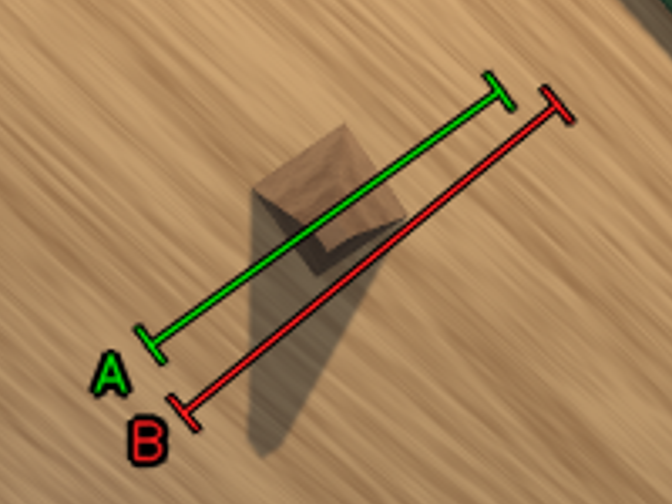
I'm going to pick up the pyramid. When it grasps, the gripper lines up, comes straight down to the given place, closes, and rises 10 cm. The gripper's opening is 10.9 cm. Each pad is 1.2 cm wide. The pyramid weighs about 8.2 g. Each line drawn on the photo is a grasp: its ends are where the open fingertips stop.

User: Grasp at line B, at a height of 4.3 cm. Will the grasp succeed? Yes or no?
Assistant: No
